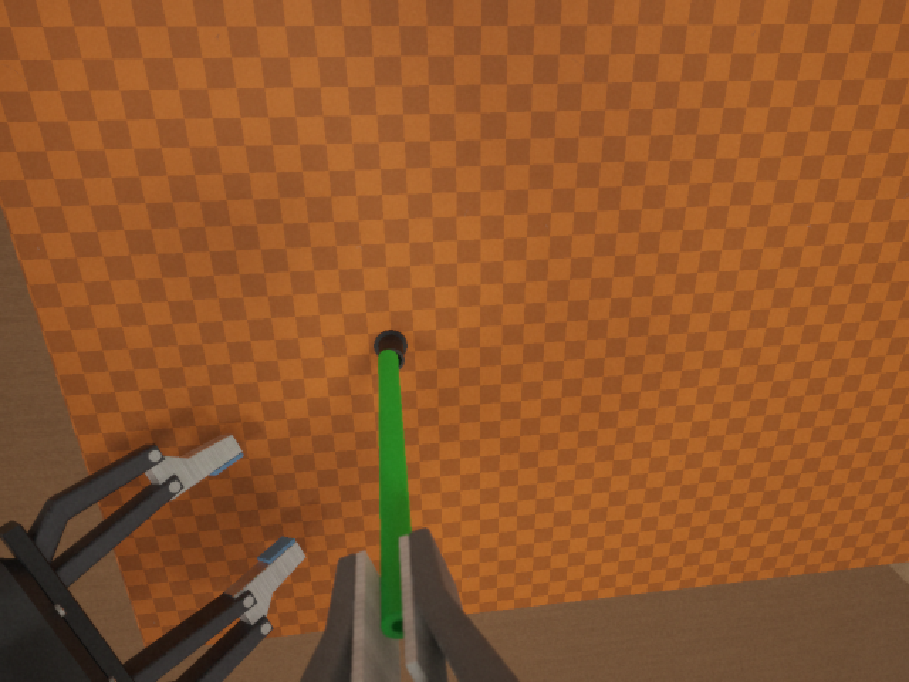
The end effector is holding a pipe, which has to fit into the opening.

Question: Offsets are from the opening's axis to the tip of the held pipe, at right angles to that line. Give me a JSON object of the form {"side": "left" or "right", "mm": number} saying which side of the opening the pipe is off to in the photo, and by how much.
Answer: {"side": "left", "mm": 1.5}
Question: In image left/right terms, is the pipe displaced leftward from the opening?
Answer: Yes
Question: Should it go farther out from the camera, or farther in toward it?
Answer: Farther out from the camera, 6.6 mm.
